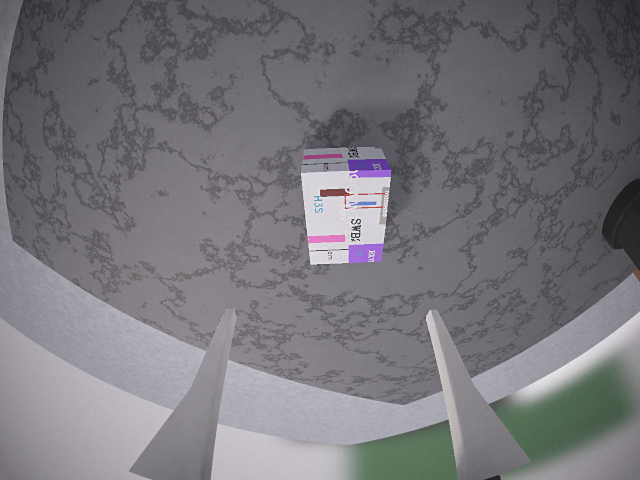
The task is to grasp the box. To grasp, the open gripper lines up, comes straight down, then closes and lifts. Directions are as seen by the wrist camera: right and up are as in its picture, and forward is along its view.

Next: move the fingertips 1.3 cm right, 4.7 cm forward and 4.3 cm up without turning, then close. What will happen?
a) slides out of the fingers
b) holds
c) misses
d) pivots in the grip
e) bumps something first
b

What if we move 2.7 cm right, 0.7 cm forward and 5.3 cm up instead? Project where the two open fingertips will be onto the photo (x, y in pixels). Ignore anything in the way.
[290, 203] and [468, 210]

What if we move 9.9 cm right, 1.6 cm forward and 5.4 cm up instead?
[425, 206] and [546, 215]
